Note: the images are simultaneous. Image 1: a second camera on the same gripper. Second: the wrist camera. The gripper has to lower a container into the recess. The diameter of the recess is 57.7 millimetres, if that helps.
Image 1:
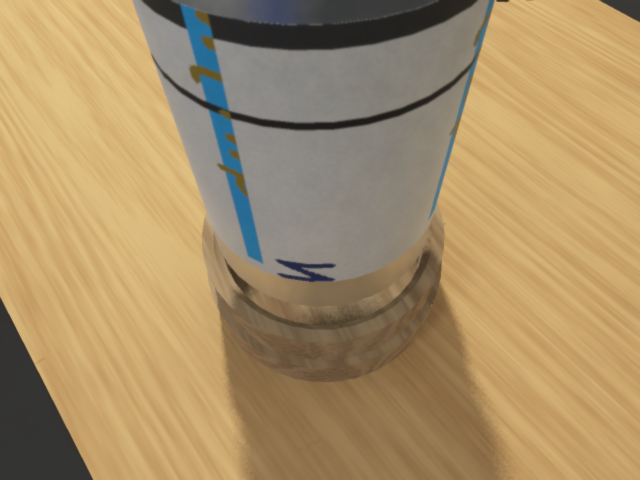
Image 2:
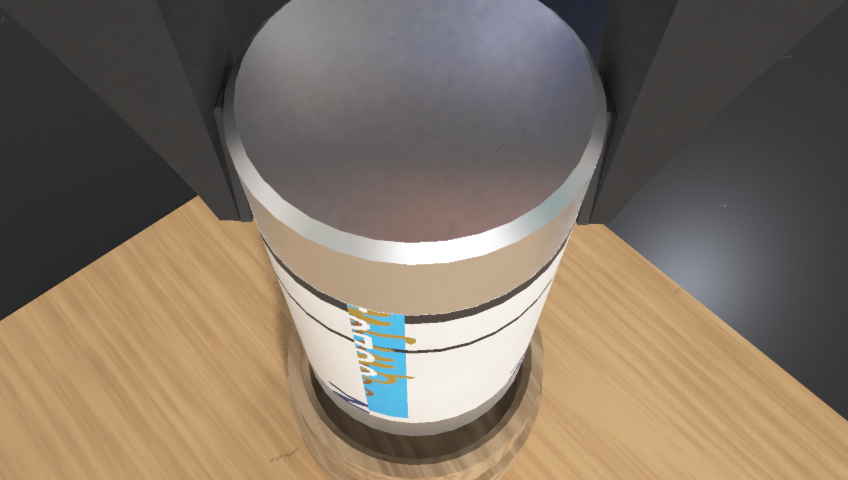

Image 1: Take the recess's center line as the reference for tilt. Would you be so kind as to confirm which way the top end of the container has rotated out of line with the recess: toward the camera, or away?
Away
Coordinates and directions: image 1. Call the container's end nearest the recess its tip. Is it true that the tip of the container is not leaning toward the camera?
No
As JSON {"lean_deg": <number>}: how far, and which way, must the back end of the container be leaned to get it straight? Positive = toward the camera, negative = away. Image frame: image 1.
{"lean_deg": 3}
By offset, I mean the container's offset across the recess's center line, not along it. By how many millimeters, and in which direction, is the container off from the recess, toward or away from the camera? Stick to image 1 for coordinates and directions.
1.7 mm toward the camera
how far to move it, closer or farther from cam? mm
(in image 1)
farther, 1.7 mm
